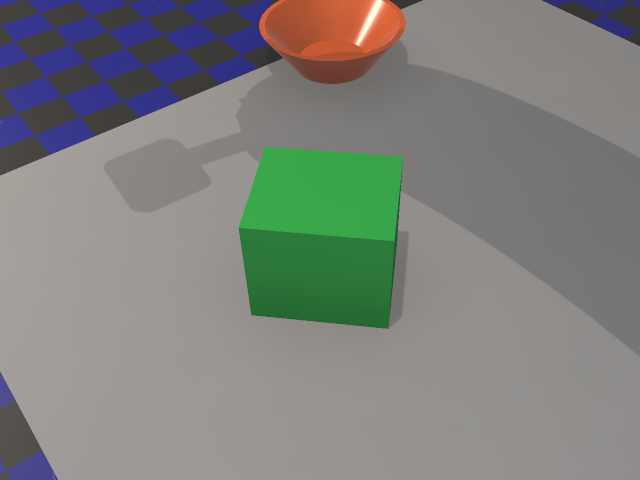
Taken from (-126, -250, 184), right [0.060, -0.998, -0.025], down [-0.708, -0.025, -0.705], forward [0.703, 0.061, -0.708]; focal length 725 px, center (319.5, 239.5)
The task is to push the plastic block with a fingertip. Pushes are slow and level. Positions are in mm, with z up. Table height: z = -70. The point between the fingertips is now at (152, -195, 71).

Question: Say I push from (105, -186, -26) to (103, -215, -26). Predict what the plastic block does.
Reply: It slides along with almost no turn.
